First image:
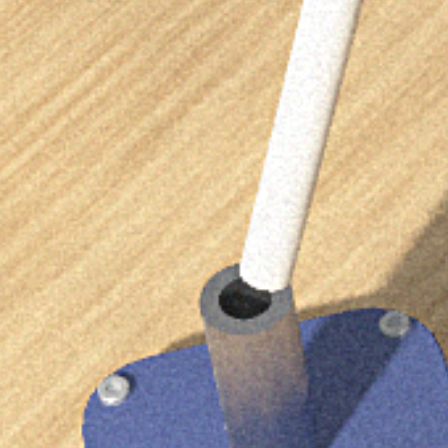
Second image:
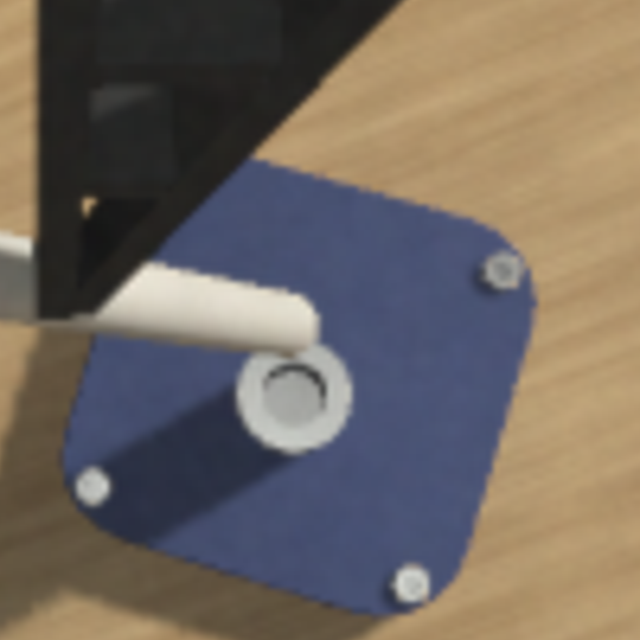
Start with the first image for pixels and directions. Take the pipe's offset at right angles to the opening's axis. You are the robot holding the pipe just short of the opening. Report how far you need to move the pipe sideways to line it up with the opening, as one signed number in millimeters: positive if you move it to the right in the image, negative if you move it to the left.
-3.0 mm
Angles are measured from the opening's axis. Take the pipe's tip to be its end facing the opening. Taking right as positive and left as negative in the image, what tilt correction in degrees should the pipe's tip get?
19°
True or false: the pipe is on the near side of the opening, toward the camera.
True
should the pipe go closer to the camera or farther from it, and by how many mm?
farther from the camera, 5.9 mm
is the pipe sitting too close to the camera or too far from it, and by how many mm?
too close to the camera, 5.9 mm
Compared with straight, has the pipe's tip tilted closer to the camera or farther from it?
Closer to the camera.
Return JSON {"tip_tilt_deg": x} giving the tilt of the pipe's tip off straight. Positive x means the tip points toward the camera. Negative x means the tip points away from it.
{"tip_tilt_deg": 8}
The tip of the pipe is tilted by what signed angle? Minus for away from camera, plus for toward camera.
+8°
